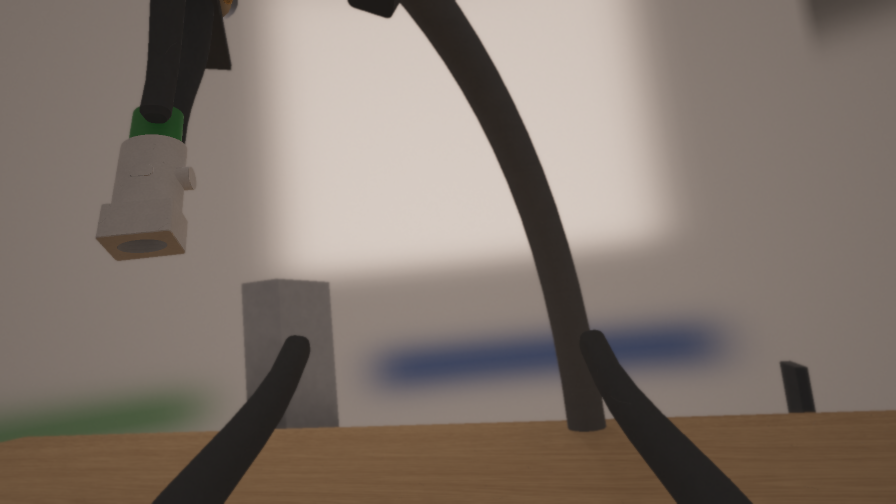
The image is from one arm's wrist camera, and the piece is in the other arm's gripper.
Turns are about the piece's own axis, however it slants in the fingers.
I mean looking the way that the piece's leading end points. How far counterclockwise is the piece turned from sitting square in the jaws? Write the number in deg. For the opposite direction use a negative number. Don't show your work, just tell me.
-6
